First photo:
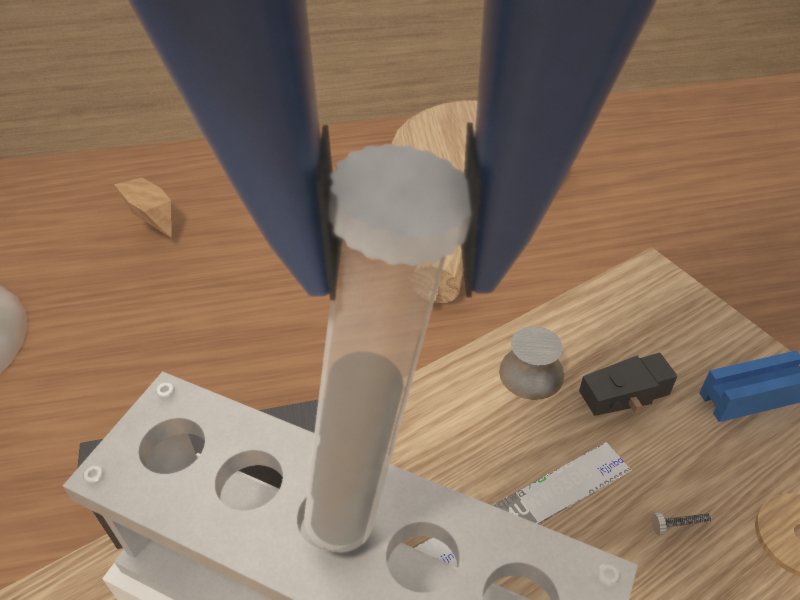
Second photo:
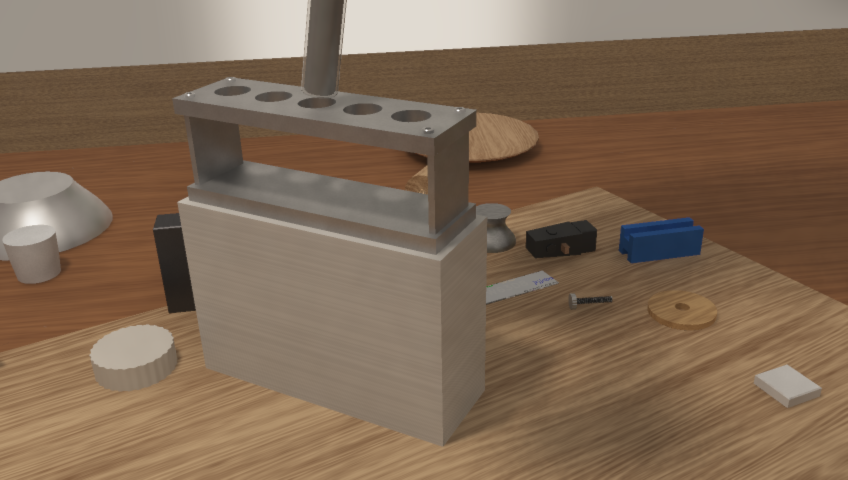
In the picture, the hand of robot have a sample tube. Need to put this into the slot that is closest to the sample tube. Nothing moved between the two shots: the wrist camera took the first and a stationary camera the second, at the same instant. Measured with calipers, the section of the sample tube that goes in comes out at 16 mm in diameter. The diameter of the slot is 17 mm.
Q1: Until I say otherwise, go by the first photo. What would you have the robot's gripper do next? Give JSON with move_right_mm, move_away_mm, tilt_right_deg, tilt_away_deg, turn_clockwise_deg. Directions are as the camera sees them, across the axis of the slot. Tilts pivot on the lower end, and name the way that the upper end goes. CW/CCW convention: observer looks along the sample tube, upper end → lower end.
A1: {"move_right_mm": -1.3, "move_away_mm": 4.4, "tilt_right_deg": -9, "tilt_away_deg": 2, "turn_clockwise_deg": 0}
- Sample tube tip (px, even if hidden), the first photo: [338, 521]
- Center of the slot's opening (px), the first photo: [332, 516]
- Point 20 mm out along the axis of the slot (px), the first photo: [324, 472]
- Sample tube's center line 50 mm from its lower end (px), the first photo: [363, 394]
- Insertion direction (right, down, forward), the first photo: [0.01, 0.69, 0.72]
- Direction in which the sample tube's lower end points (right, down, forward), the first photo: [-0.15, 0.68, 0.72]
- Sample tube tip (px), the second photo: [319, 93]
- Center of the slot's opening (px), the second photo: [316, 102]
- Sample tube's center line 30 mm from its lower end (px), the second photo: [325, 24]
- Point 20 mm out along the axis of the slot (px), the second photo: [313, 57]
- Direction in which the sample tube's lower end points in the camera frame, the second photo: [-0.14, 0.88, 0.45]
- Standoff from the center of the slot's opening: 5 mm
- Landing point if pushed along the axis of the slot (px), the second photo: [320, 105]
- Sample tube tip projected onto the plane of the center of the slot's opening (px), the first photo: [340, 532]
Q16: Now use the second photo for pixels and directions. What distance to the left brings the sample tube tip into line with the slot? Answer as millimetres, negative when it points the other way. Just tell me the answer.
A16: 1
